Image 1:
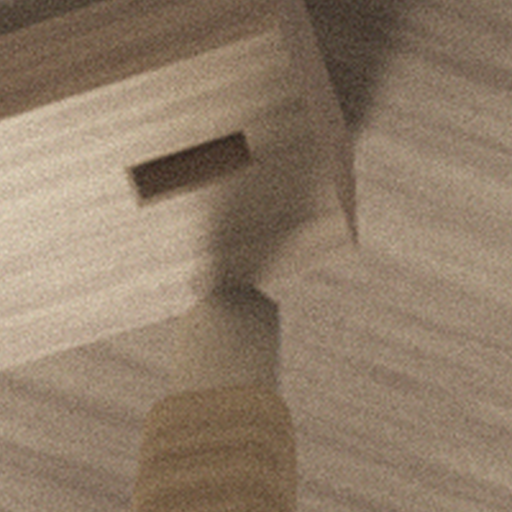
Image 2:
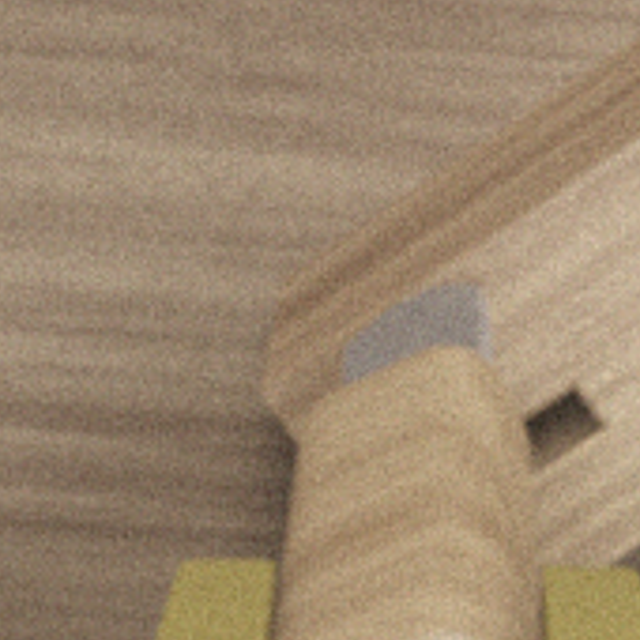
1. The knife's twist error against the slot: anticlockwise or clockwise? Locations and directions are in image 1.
The twist error is clockwise.

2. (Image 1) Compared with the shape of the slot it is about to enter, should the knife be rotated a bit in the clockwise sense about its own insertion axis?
No

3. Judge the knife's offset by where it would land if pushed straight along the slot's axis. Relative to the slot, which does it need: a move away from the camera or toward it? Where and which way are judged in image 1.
toward

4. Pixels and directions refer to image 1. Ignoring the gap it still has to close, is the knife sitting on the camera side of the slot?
No

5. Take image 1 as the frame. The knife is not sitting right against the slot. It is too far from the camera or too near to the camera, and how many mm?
Too far from the camera, by 15 mm.

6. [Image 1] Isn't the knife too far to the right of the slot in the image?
Yes

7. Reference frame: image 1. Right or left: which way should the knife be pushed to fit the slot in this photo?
It should be pushed to the left.
